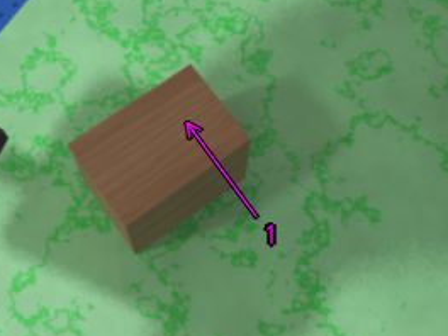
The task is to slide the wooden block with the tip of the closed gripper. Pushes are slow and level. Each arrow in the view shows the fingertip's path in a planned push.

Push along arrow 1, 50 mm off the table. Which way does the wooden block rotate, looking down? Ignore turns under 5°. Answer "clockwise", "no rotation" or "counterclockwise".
counterclockwise
